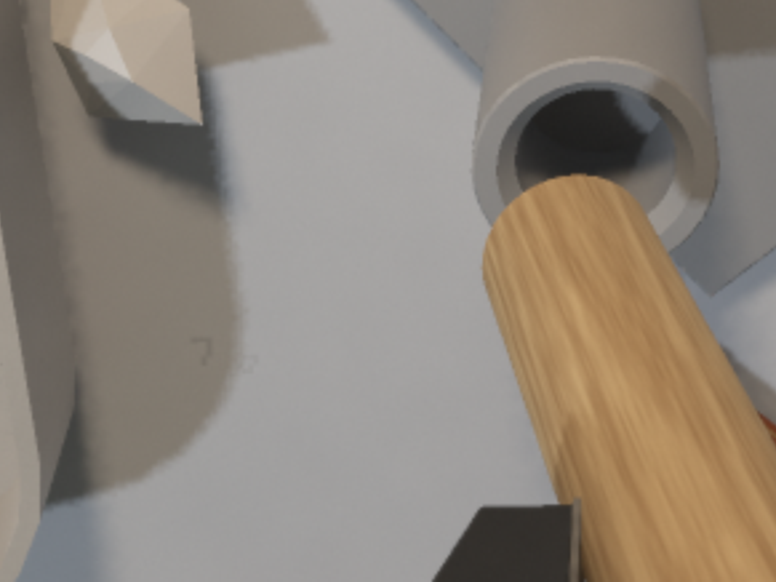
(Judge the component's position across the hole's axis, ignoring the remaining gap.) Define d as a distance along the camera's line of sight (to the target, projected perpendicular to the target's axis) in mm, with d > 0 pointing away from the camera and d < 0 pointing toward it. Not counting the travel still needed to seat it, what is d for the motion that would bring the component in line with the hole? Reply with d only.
2.8
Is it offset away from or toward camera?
Toward
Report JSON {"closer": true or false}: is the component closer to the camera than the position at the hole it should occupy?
{"closer": true}
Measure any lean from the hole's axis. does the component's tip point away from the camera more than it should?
yes
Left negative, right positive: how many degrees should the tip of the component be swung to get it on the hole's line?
13°
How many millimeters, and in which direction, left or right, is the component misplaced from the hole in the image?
3.1 mm, left
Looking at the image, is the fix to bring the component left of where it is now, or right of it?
The fix is to bring it right.
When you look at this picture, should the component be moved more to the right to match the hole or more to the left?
right
